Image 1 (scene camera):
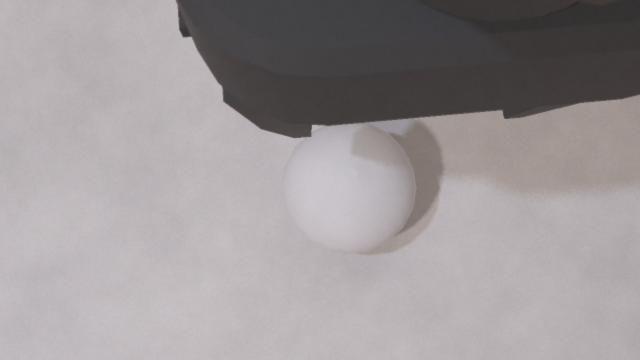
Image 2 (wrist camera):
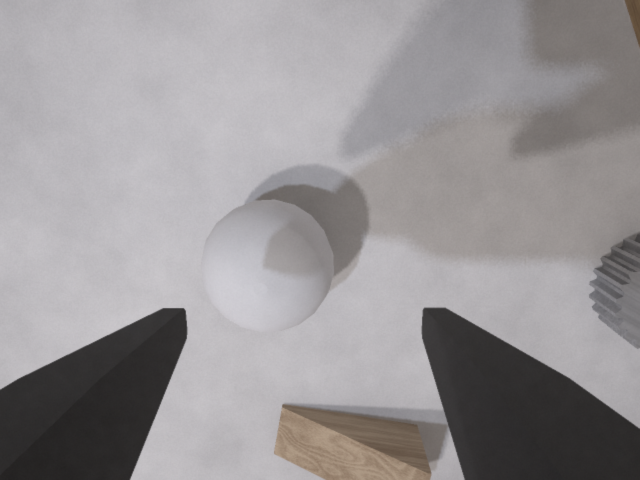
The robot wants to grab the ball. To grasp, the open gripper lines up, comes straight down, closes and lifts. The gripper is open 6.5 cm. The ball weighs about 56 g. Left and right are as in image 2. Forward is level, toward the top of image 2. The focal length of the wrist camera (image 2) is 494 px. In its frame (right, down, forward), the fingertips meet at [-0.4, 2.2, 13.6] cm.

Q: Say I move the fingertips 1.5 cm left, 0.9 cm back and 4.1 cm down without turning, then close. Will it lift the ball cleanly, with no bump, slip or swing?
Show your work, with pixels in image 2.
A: Open fingertips: [175, 295] and [355, 294]
Their height above the table: 6.3 cm
Way in: clear.
Between the pads: nothing. They close 0.7 cm short of it.
Answer: No
